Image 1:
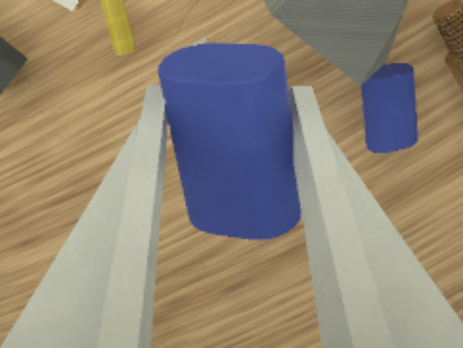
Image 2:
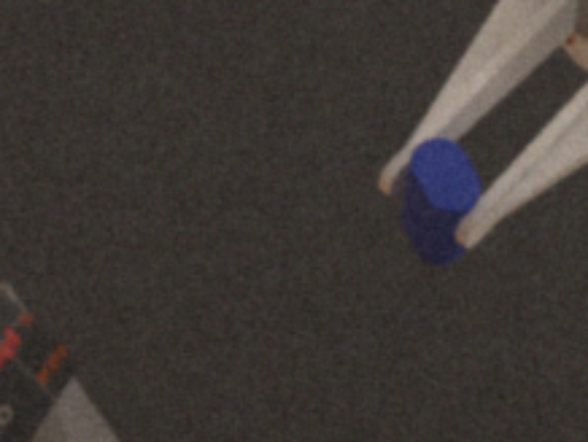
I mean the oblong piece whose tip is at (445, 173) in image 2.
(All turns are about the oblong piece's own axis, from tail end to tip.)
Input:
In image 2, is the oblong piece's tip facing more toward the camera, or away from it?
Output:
toward
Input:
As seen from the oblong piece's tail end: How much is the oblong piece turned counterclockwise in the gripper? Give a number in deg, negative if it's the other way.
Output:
23
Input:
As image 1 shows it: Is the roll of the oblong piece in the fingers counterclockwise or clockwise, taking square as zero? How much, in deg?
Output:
23° clockwise
